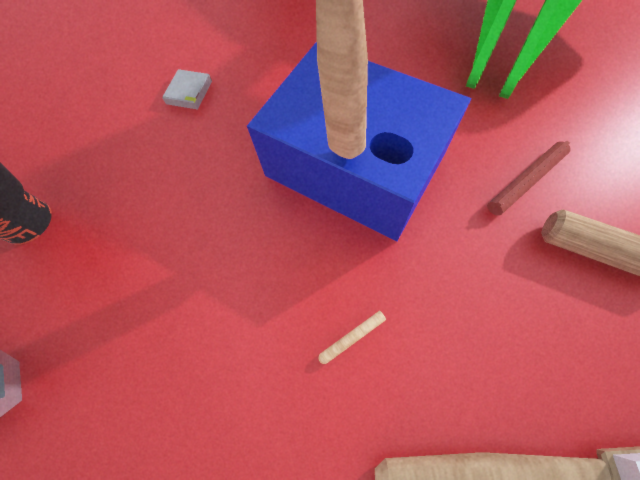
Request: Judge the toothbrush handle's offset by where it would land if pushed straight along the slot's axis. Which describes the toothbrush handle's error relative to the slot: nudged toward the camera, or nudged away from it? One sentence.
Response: It's nudged toward the camera.
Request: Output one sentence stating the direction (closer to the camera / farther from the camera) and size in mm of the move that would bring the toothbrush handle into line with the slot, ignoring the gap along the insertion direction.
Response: Move it 5 mm farther from the camera.
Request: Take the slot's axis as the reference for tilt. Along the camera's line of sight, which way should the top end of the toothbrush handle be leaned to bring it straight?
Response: Toward the camera
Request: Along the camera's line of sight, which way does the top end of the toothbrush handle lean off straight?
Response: Away from the camera
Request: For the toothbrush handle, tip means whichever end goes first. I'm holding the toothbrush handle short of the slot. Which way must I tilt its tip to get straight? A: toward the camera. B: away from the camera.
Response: B
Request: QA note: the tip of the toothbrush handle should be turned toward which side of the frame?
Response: Left
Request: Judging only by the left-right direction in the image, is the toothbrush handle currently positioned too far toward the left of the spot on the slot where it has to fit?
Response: Yes
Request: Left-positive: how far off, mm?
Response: 16 mm
